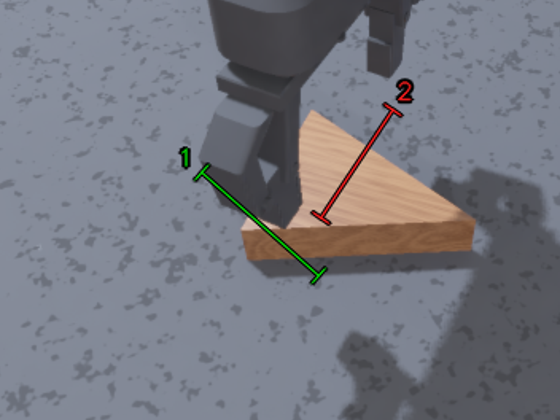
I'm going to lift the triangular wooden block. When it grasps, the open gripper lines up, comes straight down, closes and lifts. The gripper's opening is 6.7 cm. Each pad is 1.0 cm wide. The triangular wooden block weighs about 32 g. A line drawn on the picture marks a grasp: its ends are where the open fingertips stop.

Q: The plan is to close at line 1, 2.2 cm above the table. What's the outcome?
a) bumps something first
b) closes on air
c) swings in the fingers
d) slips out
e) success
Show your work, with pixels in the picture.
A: Open fingertips: (201, 172) and (318, 275)
Way in: clear.
Between the pads: nothing. They close 0.3 cm short of it.
Answer: b
